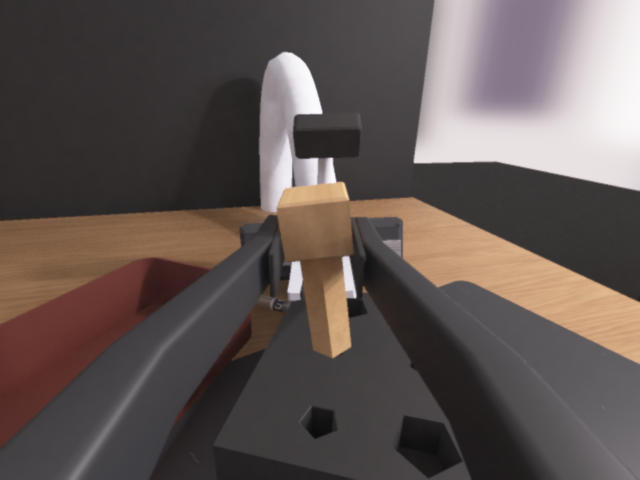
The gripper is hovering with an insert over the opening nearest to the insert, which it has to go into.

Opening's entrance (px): [319, 420]
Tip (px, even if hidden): [332, 346]
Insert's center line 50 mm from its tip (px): [318, 240]
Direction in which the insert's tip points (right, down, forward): [0.11, 0.92, 0.38]
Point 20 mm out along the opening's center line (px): [320, 389]
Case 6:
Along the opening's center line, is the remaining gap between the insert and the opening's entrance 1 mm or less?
No
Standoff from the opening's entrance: 45.2 mm
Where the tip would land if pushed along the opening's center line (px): [328, 422]
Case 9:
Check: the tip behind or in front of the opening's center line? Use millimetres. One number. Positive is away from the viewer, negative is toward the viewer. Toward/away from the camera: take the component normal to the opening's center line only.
-0.4
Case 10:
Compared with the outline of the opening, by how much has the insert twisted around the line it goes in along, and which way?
Anticlockwise, 12°.
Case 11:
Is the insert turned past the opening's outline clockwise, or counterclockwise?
counterclockwise
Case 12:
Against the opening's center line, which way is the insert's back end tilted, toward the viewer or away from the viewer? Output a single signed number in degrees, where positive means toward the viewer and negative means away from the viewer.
1
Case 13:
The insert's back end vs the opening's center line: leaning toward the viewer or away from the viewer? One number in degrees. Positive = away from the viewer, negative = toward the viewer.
-1
